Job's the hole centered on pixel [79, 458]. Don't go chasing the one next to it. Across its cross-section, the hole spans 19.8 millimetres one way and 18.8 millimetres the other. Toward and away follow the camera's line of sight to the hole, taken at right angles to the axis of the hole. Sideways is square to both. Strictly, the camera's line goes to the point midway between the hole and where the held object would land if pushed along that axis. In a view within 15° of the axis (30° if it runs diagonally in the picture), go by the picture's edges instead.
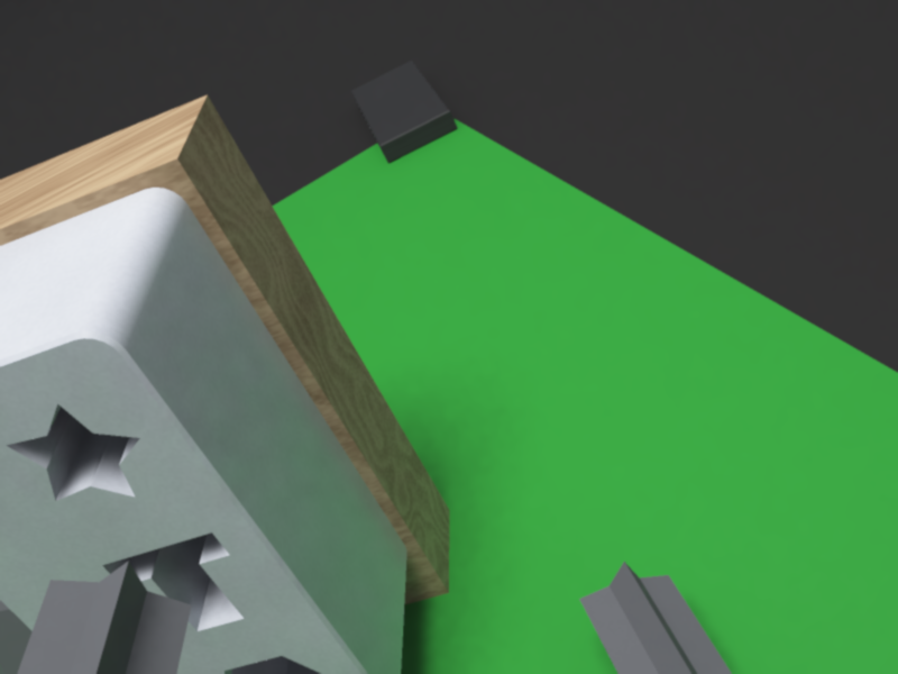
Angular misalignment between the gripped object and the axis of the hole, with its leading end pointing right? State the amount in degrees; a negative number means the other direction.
-1.8
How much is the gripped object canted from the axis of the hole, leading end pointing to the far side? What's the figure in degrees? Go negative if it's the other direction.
-0.9
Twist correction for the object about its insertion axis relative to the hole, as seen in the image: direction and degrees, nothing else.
counterclockwise 22.3°
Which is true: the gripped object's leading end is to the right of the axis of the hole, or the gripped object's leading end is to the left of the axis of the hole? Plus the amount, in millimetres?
Right, 11.9 mm
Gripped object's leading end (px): [119, 606]
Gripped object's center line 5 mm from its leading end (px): [110, 638]
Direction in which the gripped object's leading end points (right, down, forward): [-0.02, -0.62, 0.79]
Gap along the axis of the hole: 23.1 mm
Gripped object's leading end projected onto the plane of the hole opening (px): [159, 481]
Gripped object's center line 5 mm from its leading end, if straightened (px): [109, 637]
